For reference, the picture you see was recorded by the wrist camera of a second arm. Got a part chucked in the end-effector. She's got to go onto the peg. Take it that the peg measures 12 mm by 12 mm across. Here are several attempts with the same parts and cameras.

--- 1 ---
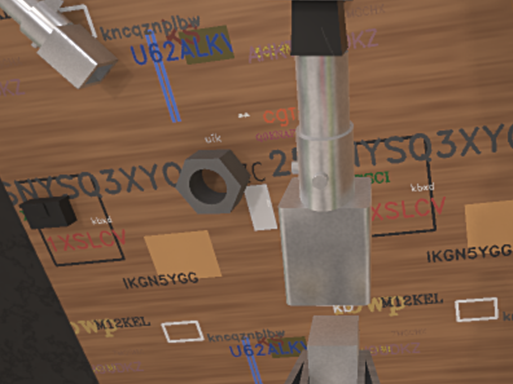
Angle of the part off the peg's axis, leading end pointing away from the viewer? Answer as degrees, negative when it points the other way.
0
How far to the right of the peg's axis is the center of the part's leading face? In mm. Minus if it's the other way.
0.0
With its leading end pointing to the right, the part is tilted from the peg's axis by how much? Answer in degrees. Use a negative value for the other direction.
0

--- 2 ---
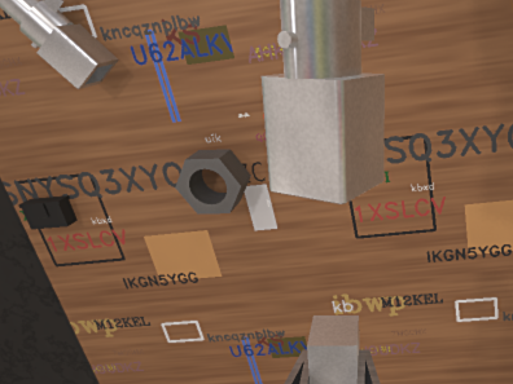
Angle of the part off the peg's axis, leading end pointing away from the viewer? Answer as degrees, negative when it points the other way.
-3
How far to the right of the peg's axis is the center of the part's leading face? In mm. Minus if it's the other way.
0.3
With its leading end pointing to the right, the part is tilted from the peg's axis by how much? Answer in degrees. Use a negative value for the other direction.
-1

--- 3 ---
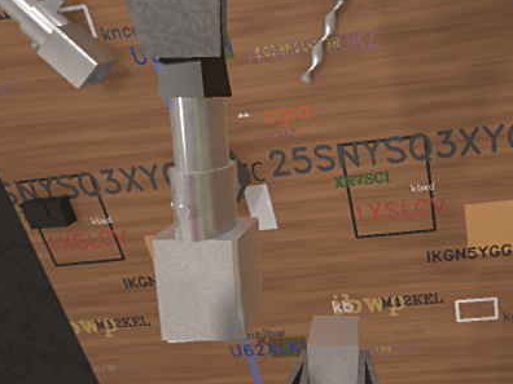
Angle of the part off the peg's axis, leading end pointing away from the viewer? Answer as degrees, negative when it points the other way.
-9
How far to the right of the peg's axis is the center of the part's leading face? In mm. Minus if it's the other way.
-27.9
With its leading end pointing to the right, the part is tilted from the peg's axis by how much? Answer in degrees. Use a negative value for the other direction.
-3
